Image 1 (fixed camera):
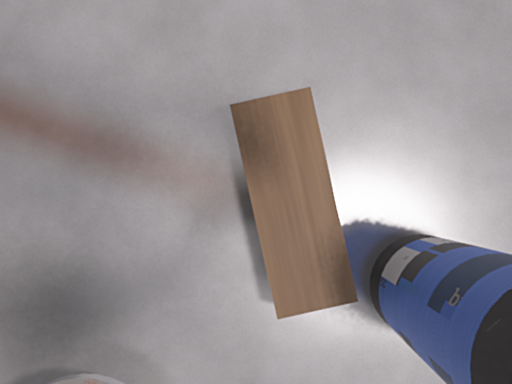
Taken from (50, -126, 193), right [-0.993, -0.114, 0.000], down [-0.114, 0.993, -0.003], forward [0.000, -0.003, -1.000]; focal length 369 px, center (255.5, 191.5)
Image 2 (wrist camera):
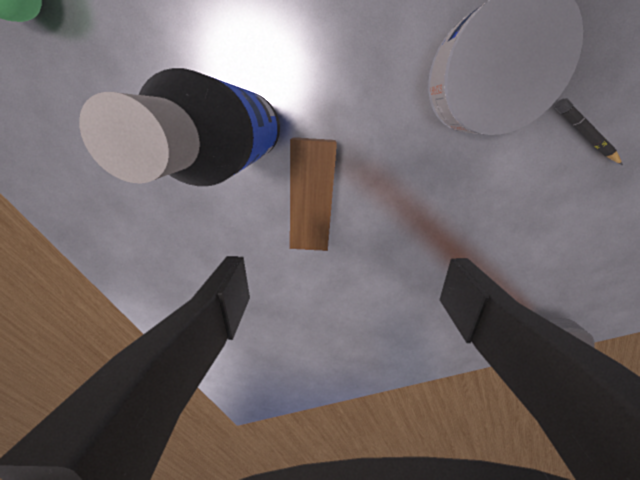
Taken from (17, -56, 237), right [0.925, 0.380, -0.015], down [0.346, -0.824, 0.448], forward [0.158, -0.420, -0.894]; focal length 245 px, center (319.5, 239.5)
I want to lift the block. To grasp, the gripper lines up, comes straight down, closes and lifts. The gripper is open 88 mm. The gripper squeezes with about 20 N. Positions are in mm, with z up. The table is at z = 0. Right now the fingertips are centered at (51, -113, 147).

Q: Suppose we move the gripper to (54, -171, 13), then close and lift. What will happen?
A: It's held firmly, and lifts cleanly.
